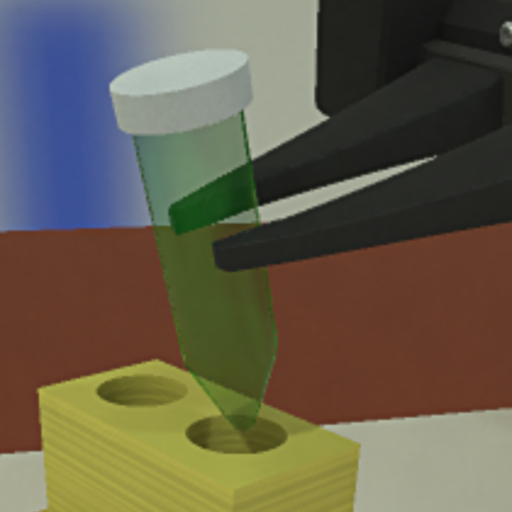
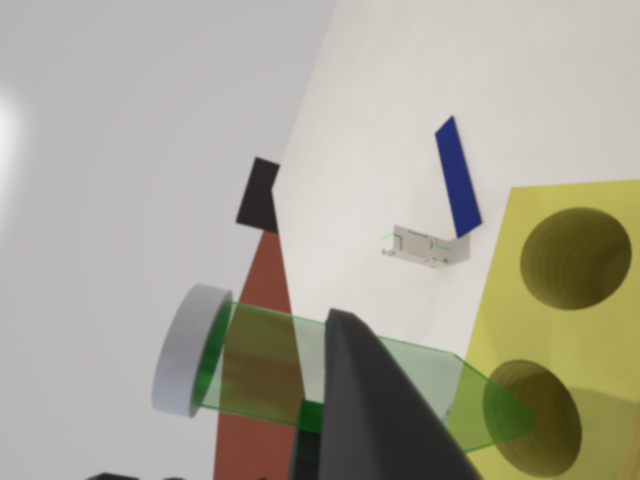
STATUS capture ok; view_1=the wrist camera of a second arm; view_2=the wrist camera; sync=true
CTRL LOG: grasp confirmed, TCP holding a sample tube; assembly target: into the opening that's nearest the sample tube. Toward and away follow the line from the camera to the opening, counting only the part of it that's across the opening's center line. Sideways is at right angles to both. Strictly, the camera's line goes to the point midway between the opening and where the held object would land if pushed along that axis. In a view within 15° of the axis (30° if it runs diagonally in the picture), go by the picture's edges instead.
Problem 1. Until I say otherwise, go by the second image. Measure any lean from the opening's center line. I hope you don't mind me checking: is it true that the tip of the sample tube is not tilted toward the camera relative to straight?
No
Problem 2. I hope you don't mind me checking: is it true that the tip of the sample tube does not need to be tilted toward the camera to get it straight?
Yes
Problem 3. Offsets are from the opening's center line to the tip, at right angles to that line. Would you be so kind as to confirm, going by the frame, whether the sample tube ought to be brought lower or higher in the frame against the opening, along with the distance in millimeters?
Higher, 1.2 mm
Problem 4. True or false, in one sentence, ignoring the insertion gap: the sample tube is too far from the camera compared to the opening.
False, it is not too far from the camera.
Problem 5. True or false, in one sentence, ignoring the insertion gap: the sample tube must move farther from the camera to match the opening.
True, it must move farther from the camera.
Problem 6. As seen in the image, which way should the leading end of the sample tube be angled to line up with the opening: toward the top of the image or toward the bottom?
top
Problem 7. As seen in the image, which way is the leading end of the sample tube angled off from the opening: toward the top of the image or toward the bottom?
bottom
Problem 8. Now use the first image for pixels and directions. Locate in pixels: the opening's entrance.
[236, 433]
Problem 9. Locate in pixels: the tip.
[244, 424]
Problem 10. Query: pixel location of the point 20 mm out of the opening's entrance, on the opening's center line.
[239, 350]
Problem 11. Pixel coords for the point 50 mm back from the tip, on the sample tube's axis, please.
[204, 215]
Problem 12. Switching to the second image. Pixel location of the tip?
[526, 420]
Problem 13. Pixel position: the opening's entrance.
[525, 414]
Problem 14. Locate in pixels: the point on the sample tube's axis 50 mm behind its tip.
[306, 371]
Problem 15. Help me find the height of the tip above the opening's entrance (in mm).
2.0 mm
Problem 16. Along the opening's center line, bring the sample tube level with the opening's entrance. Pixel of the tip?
[532, 421]
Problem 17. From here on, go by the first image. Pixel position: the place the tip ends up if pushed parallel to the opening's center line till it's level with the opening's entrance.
[243, 431]
